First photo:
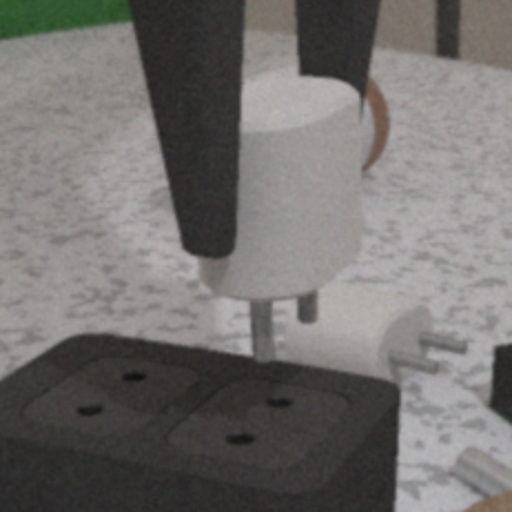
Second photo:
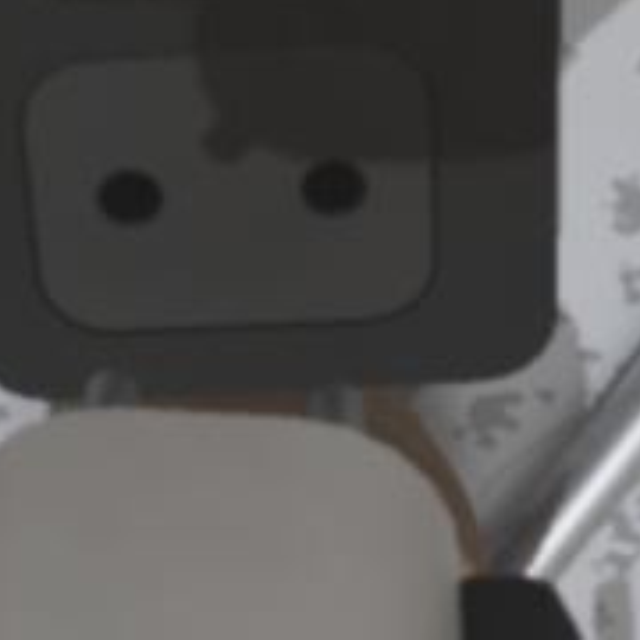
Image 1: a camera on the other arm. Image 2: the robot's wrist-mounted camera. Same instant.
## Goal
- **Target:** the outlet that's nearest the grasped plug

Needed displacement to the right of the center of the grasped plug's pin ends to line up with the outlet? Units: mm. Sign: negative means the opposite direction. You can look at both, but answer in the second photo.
+0.2
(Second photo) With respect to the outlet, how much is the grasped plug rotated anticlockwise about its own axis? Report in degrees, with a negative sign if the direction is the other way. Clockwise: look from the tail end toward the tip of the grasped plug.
-4
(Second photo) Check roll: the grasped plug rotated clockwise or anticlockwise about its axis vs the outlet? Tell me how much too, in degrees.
4° clockwise
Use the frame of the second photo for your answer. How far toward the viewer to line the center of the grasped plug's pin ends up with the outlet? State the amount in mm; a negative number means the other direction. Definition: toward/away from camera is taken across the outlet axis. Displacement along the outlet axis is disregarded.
+6.6
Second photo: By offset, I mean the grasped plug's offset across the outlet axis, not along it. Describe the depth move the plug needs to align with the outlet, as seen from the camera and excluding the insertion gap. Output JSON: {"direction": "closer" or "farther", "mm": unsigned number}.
{"direction": "closer", "mm": 6.6}
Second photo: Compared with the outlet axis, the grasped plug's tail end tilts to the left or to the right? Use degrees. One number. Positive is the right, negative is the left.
-4
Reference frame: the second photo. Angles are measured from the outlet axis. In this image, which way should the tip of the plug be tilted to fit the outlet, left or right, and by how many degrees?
Left, 4 degrees
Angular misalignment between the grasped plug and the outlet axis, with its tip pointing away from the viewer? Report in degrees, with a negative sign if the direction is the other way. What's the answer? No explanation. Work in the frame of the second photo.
0
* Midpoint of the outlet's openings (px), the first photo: (260, 419)
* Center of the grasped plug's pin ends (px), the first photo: (286, 339)
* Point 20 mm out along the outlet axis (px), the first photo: (258, 330)
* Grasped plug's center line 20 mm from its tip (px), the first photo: (282, 246)
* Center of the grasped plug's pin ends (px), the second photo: (225, 393)
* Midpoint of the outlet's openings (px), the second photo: (232, 194)
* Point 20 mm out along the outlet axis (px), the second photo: (229, 333)
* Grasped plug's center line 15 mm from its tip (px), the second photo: (208, 526)
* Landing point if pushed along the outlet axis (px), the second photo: (228, 253)
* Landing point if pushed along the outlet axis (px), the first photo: (287, 426)
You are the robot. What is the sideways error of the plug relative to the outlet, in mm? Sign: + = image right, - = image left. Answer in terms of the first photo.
+5.6 mm
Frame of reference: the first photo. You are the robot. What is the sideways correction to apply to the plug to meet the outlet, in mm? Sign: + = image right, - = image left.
-5.6 mm
